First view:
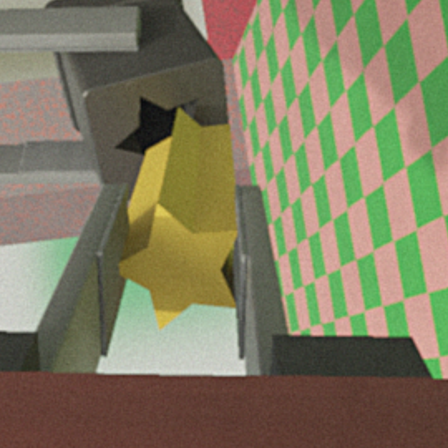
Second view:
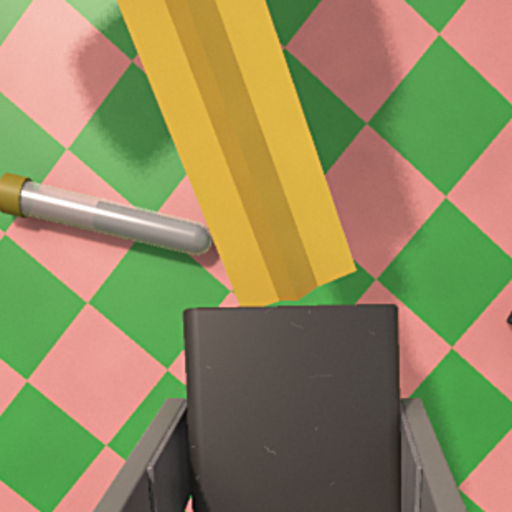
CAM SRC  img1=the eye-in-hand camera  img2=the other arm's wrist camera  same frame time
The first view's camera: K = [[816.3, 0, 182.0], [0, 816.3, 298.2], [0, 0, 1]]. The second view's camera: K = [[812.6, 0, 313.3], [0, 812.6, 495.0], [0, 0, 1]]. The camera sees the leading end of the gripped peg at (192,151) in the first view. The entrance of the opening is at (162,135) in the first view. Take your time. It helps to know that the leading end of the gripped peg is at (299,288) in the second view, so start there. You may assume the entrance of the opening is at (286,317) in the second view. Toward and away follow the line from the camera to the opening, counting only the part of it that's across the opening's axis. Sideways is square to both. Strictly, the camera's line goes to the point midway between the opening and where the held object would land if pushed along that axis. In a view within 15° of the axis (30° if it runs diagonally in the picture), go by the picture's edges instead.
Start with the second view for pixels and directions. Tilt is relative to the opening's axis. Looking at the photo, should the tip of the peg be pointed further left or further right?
It should be pointed further left.

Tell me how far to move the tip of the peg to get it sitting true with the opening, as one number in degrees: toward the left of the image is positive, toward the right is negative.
19°

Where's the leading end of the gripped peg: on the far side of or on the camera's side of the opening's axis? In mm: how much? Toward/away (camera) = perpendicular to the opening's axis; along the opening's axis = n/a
far side, 6.6 mm

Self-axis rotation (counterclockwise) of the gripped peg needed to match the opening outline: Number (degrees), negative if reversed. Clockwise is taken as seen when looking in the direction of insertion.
9

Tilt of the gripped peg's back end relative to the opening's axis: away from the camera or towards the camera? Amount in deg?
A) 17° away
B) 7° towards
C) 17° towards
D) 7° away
C

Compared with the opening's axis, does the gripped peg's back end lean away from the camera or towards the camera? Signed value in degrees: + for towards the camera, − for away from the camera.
17

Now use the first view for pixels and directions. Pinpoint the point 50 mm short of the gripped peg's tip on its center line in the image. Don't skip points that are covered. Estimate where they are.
(187,205)

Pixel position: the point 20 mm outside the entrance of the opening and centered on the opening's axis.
(182,173)

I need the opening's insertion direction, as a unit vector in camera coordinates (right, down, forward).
[-0.27, -0.64, 0.72]

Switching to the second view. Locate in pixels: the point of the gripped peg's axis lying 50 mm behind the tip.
(197,12)

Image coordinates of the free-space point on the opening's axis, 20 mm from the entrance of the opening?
(282,208)

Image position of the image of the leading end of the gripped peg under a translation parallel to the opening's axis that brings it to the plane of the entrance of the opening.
(300,320)

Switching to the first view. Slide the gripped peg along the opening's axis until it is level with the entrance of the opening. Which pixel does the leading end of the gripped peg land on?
(186,139)

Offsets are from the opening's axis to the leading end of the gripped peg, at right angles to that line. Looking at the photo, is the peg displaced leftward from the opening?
No

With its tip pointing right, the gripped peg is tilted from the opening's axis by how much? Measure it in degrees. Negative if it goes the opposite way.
8

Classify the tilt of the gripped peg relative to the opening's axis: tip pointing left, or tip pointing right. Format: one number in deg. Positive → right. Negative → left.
8
